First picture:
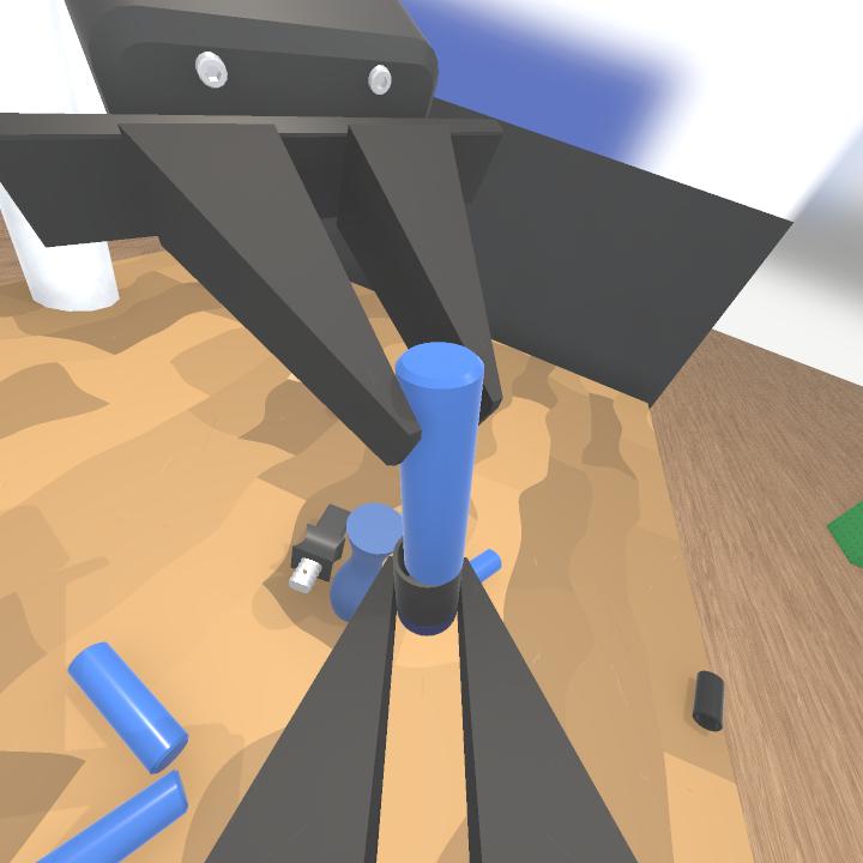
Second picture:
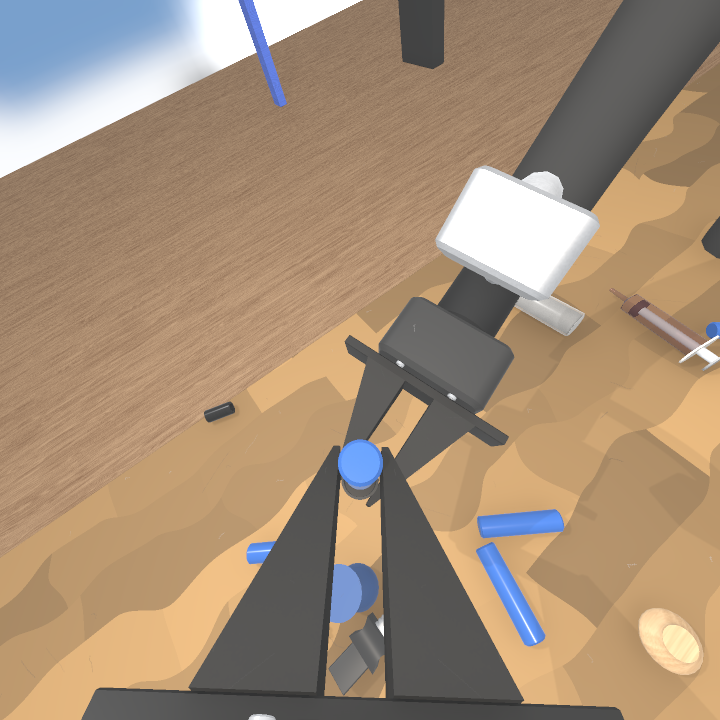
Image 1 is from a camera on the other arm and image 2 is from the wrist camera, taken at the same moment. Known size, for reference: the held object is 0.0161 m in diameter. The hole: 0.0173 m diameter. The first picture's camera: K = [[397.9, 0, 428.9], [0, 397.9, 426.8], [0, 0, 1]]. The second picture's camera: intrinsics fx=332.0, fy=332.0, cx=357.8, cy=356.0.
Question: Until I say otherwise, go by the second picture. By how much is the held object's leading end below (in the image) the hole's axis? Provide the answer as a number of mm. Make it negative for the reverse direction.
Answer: -3.0
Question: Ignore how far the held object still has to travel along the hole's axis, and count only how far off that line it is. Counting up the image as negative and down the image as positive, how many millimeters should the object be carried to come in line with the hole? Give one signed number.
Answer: +3.0 mm
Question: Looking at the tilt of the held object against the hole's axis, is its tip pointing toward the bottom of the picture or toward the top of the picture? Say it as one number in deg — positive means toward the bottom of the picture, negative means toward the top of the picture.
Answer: 0
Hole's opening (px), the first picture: [427, 555]
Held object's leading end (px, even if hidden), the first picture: [433, 560]
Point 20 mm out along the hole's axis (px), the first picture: [428, 507]
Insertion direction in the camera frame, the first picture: [-0.01, 0.79, 0.61]
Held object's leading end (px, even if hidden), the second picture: [360, 473]
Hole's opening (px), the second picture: [360, 479]
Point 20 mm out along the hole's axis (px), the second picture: [360, 477]
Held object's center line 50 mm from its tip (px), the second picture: [360, 465]
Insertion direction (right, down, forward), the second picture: [0.00, 0.39, 0.92]
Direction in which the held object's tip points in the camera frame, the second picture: [0.00, 0.39, 0.92]
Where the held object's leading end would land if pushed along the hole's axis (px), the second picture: [360, 473]
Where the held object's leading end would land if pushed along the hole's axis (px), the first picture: [433, 563]
